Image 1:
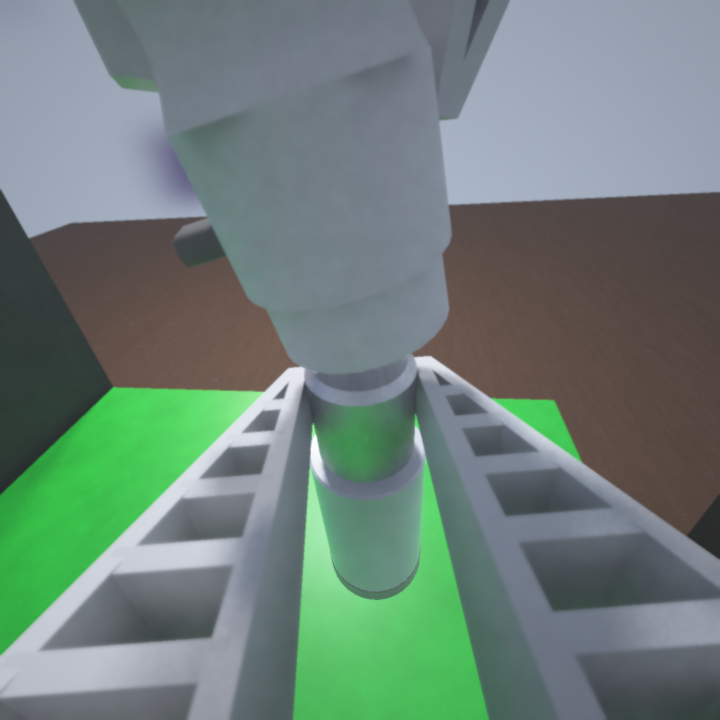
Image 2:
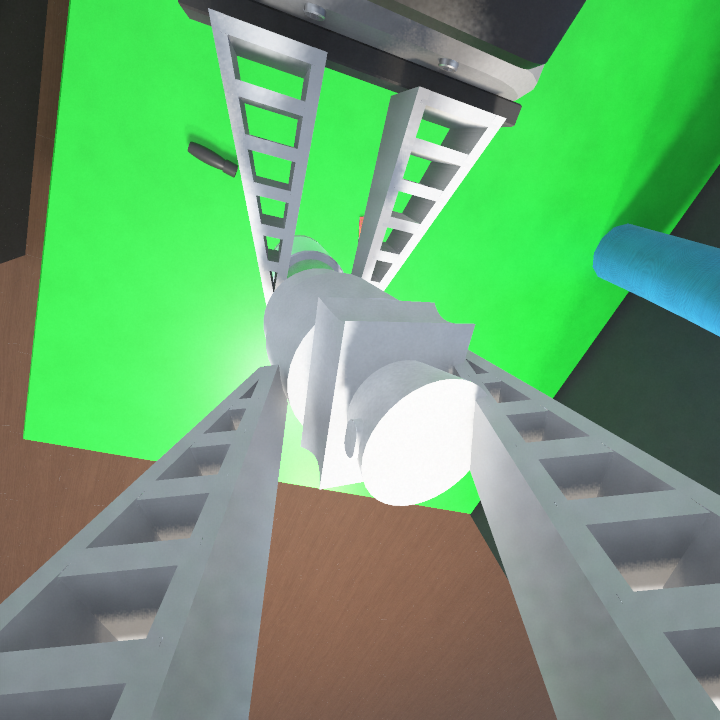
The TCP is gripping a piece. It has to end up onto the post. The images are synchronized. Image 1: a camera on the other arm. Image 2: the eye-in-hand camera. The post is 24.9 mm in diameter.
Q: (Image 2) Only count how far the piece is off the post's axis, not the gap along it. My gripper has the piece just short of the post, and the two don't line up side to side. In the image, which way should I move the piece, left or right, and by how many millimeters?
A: Right, 2.4 mm

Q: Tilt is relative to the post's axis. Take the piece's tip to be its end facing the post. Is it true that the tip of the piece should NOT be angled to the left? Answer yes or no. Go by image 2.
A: yes

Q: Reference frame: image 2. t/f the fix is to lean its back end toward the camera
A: true

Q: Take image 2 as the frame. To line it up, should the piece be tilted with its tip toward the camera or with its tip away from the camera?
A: Tilt it 5.6° with its tip away from the camera.

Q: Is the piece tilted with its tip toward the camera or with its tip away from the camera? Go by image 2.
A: It's tilted 5.6° with its tip toward the camera.

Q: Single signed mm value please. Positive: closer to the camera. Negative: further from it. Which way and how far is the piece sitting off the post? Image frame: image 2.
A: -0.7

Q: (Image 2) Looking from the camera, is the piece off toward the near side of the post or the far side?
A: Far side

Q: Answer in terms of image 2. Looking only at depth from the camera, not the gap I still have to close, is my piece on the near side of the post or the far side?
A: It's on the far side.
